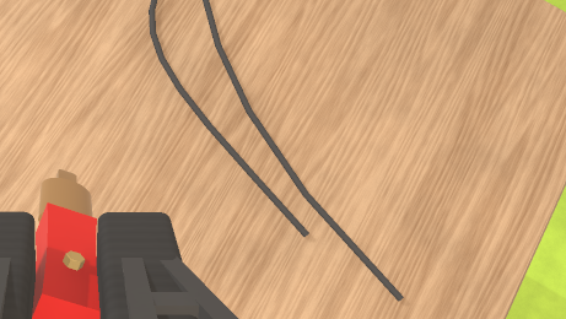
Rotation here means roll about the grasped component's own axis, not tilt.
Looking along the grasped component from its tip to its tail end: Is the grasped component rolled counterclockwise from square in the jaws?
Yes
